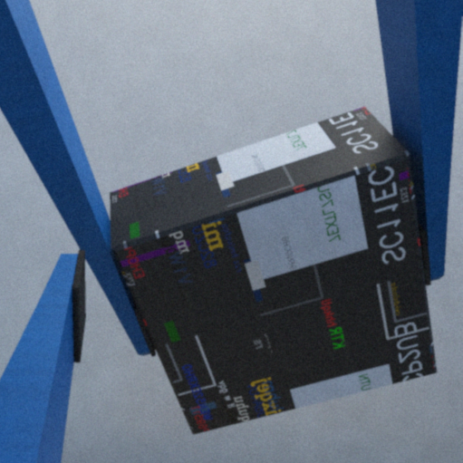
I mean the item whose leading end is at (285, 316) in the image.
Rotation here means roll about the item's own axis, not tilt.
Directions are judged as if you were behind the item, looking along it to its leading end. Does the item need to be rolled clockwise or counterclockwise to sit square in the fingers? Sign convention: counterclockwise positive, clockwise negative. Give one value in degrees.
+2
